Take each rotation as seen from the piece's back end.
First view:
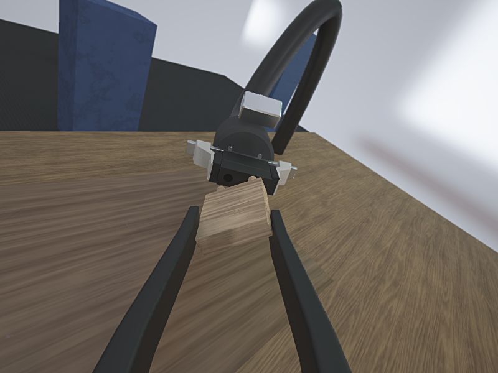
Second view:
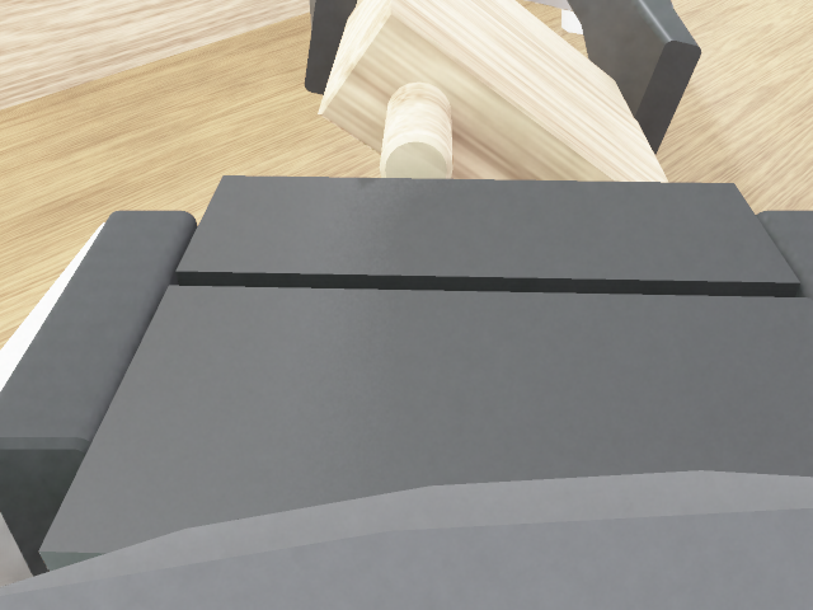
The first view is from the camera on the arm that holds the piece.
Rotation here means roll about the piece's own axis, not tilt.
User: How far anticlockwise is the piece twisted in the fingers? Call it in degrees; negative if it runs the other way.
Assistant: +24

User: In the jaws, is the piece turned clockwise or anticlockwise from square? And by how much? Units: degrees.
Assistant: Anticlockwise, 24 degrees

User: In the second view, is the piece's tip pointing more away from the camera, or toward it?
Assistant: Toward
